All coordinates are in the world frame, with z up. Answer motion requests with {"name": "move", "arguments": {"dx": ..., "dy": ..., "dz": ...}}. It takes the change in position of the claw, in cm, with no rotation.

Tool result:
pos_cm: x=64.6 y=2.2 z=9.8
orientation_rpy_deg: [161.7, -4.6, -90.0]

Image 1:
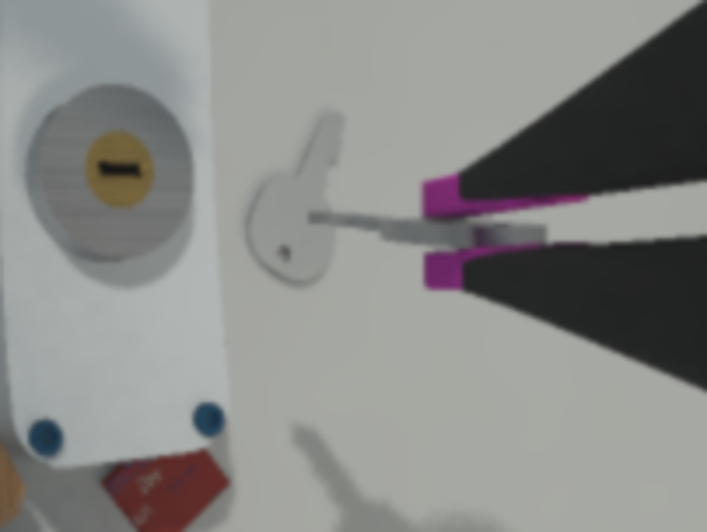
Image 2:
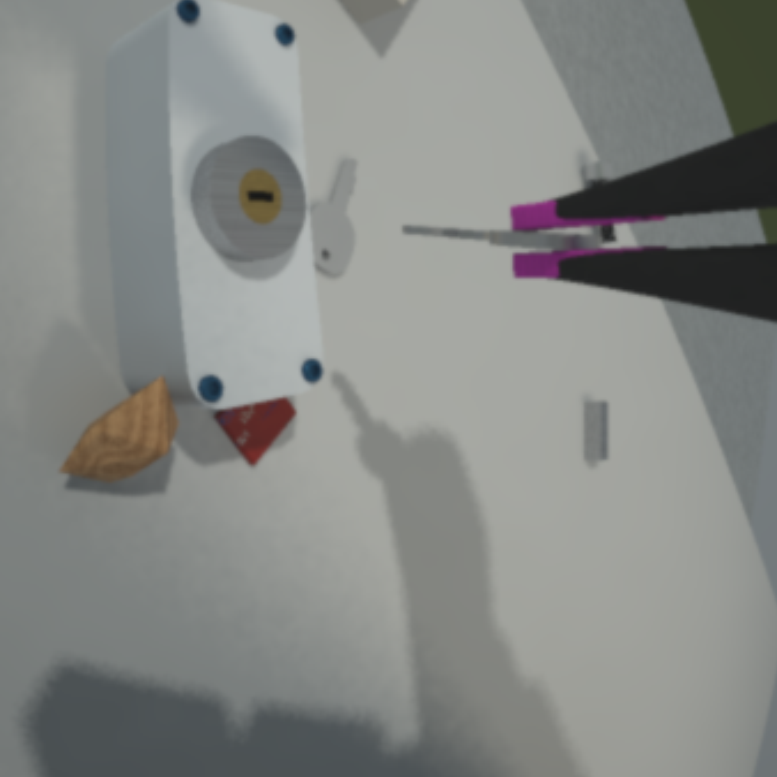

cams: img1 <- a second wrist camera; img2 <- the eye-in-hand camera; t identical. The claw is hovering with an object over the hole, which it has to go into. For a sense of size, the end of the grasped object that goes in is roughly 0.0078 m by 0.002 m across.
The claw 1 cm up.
{"name": "move", "arguments": {"dx": 0.0, "dy": 0.0, "dz": 1.0}}
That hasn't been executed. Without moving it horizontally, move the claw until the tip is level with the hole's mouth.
{"name": "move", "arguments": {"dx": 0.0, "dy": 0.0, "dz": -2.4}}
